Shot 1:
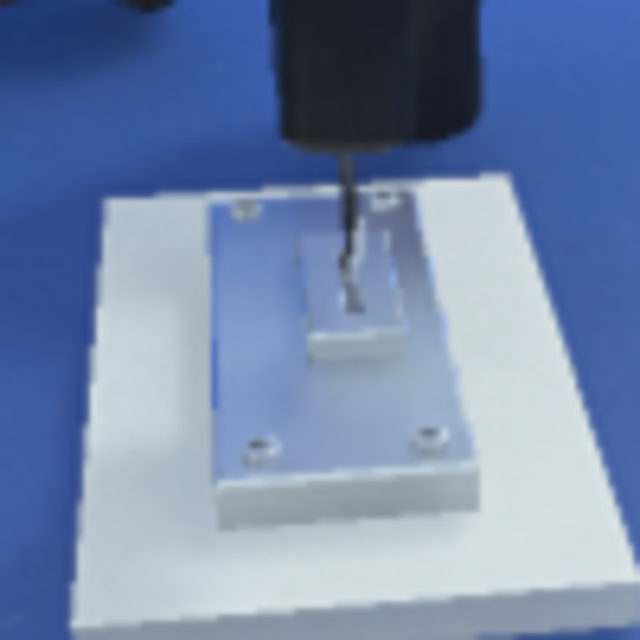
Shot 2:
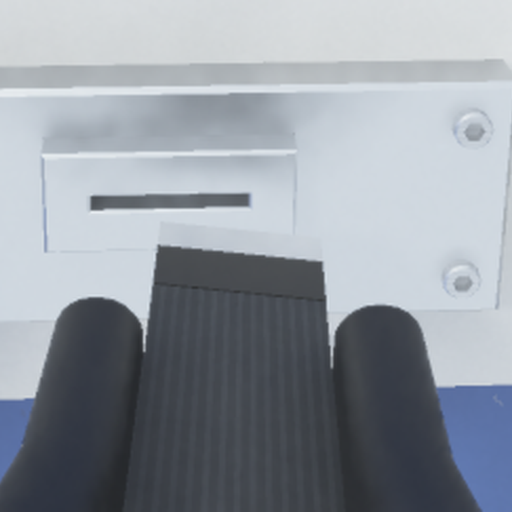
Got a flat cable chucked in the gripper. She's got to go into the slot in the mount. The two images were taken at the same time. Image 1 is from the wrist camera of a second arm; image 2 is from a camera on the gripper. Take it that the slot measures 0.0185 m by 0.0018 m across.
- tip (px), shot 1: [356, 256]
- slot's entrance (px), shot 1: [349, 279]
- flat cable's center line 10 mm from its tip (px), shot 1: [347, 185]
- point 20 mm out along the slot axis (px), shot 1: [343, 144]
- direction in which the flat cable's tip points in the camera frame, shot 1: [0.08, 0.88, 0.48]
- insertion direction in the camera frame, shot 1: [0.00, 0.84, 0.54]
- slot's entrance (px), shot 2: [170, 203]
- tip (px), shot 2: [240, 233]
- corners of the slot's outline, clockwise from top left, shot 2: [90, 197], [249, 194], [249, 208], [90, 211]
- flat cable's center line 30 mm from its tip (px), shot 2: [236, 457]
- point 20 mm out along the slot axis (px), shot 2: [171, 314]
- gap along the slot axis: 7.4 mm
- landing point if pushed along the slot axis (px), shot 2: [235, 196]
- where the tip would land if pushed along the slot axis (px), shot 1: [358, 306]
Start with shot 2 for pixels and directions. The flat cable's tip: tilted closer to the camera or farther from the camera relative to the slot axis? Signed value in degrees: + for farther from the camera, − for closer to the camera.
-3.2
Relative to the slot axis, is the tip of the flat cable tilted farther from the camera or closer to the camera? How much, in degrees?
closer, 3.2°
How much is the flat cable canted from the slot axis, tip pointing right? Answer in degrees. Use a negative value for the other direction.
4.7
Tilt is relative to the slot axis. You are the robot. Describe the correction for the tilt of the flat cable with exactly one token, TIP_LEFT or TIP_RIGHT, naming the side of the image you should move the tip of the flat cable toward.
TIP_LEFT
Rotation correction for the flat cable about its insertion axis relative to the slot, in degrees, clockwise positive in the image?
-5.1
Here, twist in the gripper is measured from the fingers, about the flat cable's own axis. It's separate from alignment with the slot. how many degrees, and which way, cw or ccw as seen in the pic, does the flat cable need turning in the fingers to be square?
5.1° ccw
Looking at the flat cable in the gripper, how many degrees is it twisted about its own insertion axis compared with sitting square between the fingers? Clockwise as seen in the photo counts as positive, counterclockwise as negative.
5.1°
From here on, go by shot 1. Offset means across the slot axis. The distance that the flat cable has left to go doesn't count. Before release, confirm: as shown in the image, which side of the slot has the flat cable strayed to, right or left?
Right
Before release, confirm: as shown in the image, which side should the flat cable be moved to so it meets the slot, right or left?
Left
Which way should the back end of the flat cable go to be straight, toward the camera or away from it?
Toward the camera, by 4.3°.
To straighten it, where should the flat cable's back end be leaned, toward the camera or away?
It should be leaned toward the camera.
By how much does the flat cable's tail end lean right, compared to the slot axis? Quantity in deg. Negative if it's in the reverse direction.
-3.7
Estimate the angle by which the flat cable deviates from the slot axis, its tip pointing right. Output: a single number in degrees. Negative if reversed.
3.7
